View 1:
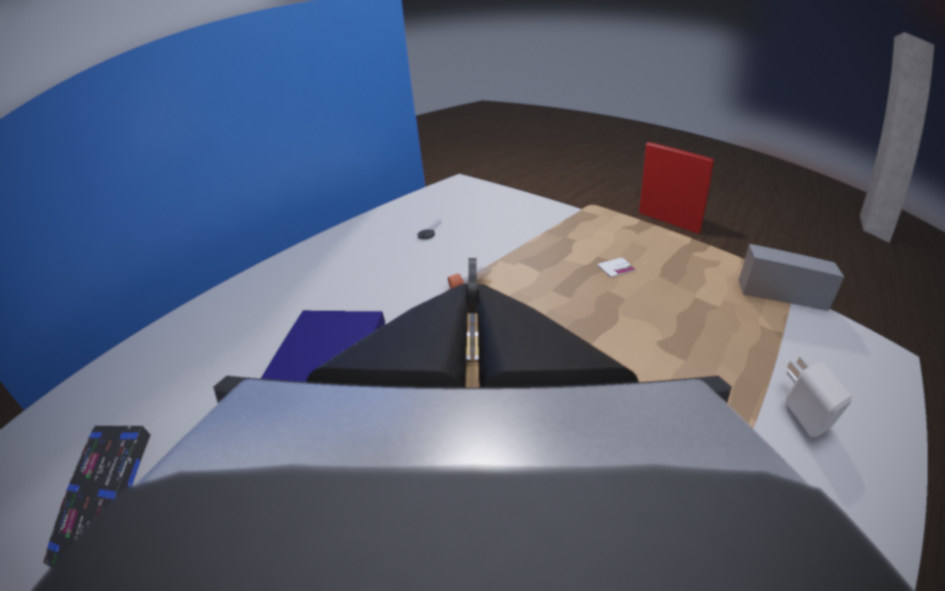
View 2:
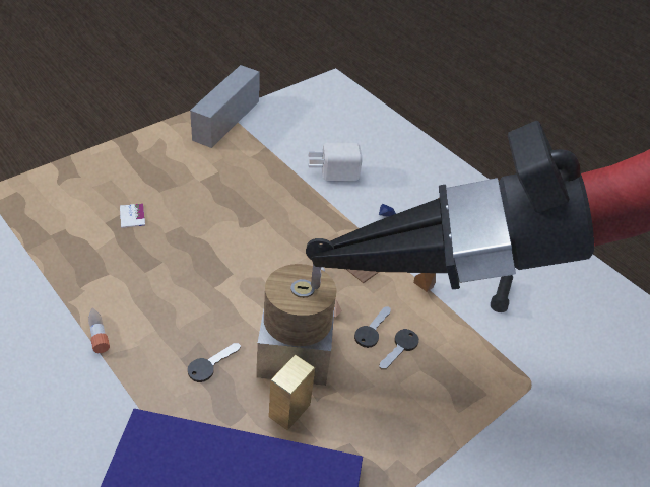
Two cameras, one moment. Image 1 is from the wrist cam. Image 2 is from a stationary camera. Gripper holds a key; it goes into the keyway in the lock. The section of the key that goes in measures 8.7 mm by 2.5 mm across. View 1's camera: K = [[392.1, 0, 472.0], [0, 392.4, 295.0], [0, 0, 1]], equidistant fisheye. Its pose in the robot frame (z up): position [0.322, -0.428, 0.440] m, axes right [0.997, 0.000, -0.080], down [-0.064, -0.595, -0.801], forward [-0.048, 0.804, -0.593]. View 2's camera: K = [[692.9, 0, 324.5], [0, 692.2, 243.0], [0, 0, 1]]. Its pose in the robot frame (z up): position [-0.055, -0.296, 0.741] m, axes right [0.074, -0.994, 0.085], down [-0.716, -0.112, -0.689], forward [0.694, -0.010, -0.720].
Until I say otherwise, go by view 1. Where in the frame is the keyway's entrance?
[472, 345]

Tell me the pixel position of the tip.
[472, 358]

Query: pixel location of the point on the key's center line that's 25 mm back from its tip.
[472, 318]

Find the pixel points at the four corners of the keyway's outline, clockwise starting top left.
[469, 339], [475, 339], [475, 351], [469, 351]

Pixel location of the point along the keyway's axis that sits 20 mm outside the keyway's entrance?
[472, 313]

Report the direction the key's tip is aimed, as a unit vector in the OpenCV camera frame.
[0.00, 0.80, 0.59]

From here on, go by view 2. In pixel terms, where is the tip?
[315, 288]

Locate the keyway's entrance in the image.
[302, 287]

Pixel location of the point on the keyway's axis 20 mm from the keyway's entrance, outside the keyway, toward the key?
[304, 270]

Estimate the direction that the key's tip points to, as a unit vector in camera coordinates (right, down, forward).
[-0.09, 0.74, 0.66]

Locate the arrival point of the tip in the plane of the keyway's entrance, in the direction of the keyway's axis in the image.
[315, 289]

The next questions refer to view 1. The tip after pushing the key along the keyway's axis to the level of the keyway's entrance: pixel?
[472, 360]

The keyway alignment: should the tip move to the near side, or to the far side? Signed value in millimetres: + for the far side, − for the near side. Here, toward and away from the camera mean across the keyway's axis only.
10

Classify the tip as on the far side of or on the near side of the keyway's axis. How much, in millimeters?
10 mm to the near side
